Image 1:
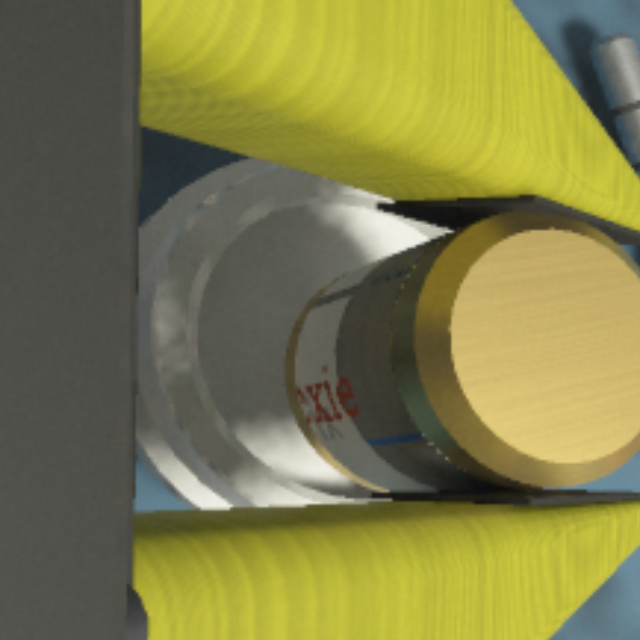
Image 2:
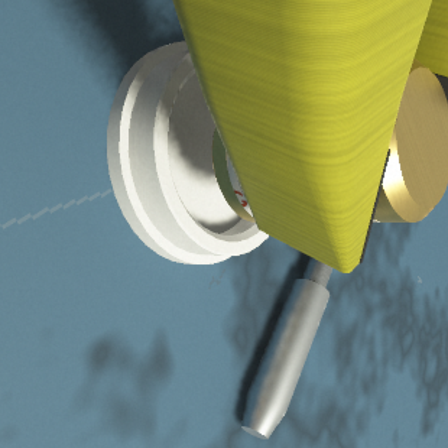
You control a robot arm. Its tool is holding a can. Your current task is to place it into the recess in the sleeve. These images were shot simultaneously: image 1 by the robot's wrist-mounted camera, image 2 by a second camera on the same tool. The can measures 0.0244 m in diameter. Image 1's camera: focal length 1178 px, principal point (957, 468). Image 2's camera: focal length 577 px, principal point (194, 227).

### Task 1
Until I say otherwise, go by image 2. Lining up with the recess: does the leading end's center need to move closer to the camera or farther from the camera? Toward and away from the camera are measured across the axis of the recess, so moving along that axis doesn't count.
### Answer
farther

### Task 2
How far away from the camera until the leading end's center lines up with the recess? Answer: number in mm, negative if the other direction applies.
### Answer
+4.1
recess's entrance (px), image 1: (376, 346)
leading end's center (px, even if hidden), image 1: (403, 381)
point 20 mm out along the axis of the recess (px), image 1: (459, 324)
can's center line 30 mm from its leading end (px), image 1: (548, 350)
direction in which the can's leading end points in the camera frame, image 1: [-0.74, 0.04, 0.67]
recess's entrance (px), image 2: (233, 150)
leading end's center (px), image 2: (248, 156)
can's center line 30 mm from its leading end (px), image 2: (407, 140)
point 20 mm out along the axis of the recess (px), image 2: (321, 140)
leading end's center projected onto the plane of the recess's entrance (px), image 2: (220, 160)
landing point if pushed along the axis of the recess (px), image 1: (377, 386)

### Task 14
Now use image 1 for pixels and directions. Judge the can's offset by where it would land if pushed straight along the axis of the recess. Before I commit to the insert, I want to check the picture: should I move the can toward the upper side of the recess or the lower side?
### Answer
Move it toward the upper side in the picture.

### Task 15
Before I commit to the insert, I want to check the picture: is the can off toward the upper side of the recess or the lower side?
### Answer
It's off toward the lower side in the picture.
